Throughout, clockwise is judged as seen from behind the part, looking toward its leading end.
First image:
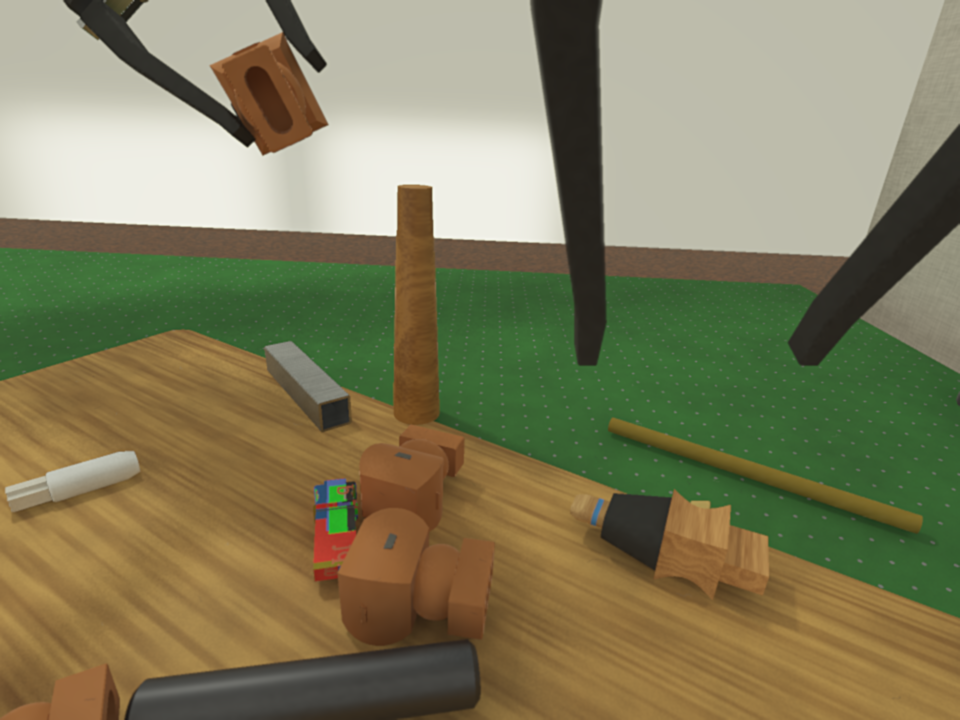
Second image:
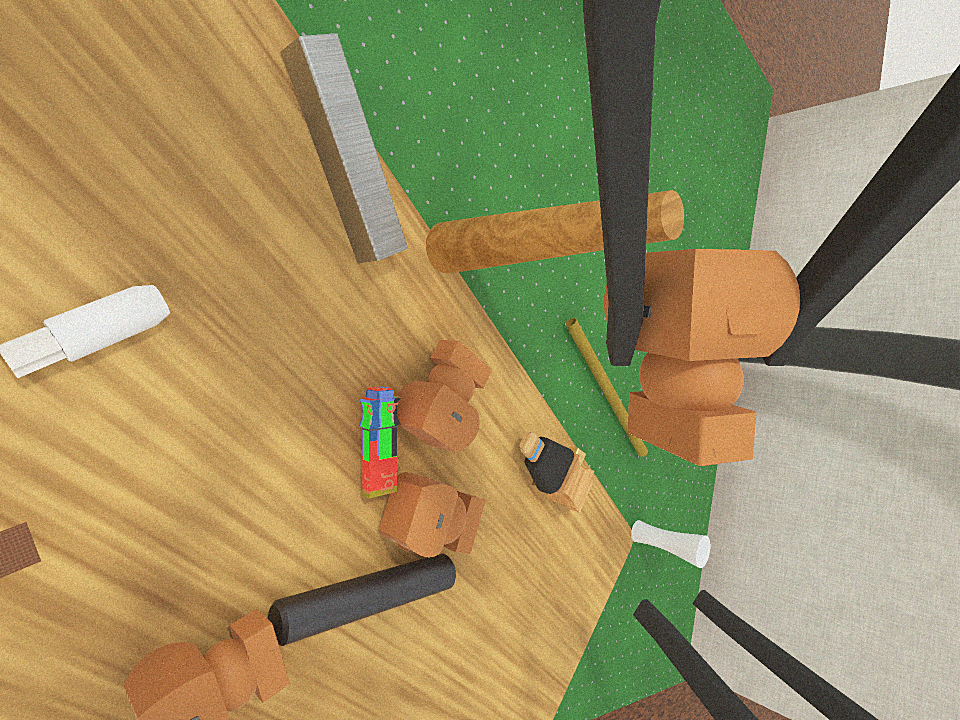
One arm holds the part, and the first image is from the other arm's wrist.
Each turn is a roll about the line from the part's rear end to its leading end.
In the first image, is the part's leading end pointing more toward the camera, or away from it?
Toward

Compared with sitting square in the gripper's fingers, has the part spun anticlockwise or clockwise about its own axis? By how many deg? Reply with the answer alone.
18.6° anticlockwise
